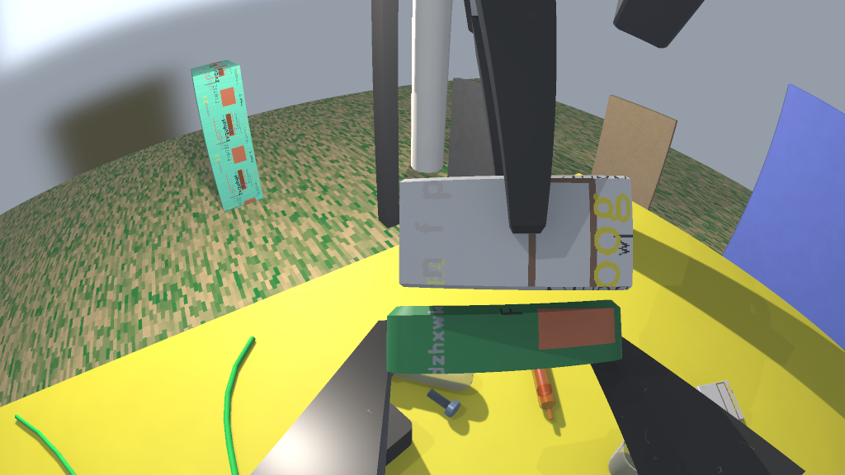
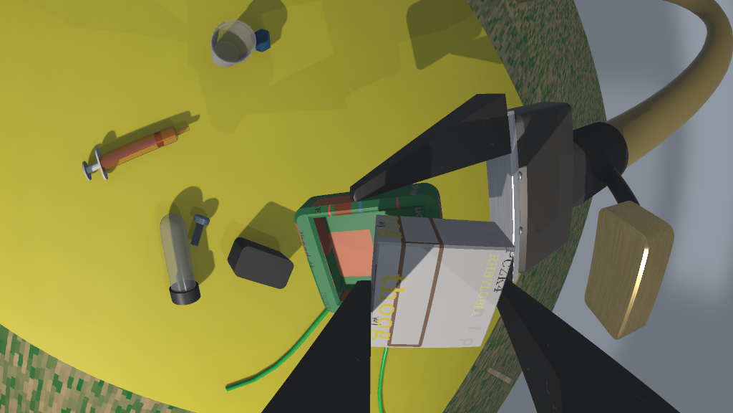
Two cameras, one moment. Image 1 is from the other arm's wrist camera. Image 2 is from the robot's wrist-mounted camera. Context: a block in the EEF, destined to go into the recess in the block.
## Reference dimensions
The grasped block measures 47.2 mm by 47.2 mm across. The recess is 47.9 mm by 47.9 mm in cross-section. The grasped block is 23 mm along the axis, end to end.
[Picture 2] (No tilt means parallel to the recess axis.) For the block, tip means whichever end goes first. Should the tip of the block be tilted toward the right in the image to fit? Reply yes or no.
yes

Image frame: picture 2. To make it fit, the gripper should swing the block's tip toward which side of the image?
Right

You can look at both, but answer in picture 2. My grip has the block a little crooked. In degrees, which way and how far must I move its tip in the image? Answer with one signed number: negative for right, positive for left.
-12°

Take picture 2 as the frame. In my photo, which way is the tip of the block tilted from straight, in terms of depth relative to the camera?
Away from the camera

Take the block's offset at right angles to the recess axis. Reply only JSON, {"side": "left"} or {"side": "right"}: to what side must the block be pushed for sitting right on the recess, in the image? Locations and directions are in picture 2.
{"side": "left"}

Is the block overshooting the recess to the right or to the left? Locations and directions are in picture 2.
right

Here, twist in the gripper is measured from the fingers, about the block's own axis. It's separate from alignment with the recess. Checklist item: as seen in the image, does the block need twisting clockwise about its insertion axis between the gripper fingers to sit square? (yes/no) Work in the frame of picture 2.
No

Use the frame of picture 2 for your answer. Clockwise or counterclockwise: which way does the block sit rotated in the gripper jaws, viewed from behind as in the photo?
Clockwise

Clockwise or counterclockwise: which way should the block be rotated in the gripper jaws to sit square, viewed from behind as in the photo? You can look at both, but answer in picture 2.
Counterclockwise

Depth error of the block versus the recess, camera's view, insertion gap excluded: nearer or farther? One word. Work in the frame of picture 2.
nearer

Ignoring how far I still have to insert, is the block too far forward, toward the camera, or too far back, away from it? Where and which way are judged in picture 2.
It's too far forward.

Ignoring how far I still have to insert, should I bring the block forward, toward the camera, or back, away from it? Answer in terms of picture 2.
I should bring it back.

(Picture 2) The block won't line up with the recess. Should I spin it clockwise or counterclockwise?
Spin it 16° counterclockwise.

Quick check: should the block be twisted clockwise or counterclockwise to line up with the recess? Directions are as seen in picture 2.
counterclockwise

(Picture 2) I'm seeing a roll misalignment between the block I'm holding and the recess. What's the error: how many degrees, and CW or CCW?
16° CW
